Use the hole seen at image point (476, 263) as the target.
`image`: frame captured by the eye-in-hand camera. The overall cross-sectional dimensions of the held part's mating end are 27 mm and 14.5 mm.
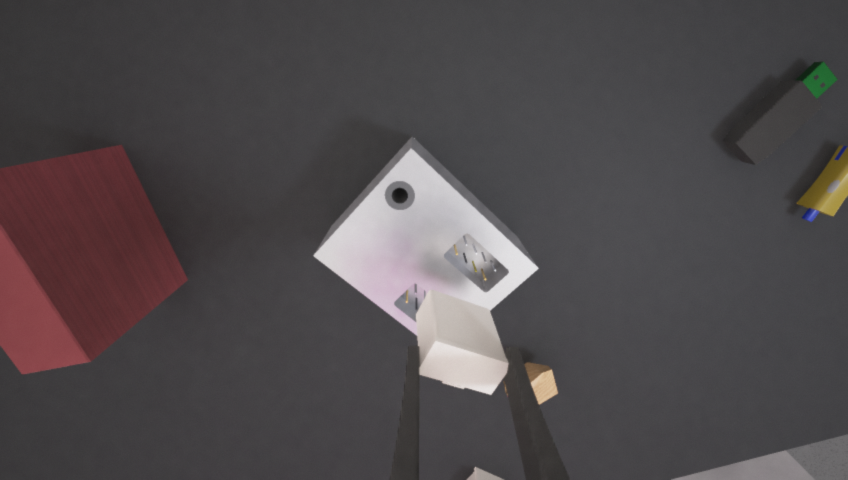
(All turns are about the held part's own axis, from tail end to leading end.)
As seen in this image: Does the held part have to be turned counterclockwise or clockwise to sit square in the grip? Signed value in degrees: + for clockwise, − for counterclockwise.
-23
